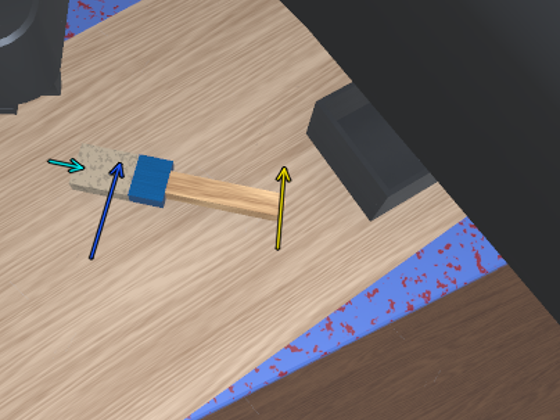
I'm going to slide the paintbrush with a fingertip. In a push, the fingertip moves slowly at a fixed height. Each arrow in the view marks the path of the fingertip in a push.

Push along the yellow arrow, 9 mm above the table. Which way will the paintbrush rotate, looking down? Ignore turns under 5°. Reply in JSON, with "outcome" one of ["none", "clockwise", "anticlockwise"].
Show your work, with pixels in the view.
The push goes from (277, 248) to (284, 168).
In the view, it goes mostly up.
The center of mass is at (166, 184).
The push's line passes right of the center of mass.
Pushing up, right of the center of mass, turns it counterclockwise.
Answer: {"outcome": "anticlockwise"}
